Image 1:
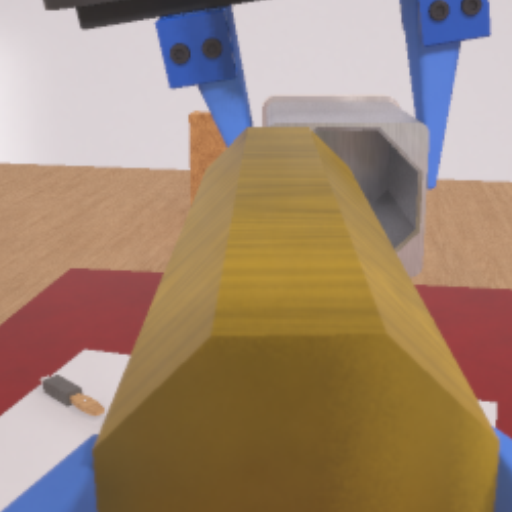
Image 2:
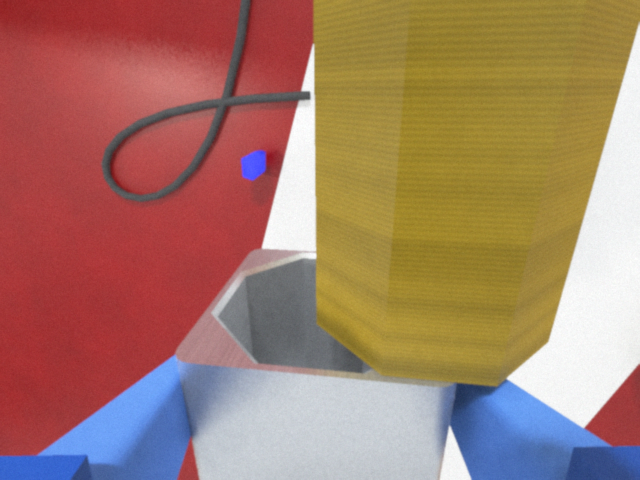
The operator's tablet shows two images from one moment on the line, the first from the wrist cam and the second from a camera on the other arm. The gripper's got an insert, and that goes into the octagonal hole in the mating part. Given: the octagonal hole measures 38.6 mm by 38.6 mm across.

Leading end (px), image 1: (278, 197)
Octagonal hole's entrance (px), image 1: (346, 202)
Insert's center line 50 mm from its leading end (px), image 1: (281, 252)
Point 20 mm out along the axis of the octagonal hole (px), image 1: (355, 221)
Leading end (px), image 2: (422, 307)
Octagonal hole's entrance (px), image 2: (325, 296)
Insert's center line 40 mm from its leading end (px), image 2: (450, 73)
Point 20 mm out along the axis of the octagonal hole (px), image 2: (325, 199)
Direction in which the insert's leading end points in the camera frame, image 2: [0.00, 0.92, 0.38]
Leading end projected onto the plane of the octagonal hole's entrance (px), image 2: (422, 307)
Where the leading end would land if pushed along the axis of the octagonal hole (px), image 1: (278, 197)

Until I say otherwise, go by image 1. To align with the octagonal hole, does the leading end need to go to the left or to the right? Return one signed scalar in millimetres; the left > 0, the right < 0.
-18.5

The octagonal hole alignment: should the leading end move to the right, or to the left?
Right

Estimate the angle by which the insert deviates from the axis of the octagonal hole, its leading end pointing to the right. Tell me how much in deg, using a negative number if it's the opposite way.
0.0

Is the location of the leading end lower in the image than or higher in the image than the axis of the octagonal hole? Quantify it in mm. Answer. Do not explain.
Higher, 1.7 mm

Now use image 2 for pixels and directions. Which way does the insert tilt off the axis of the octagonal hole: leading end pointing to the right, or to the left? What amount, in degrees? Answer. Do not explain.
0.0 degrees
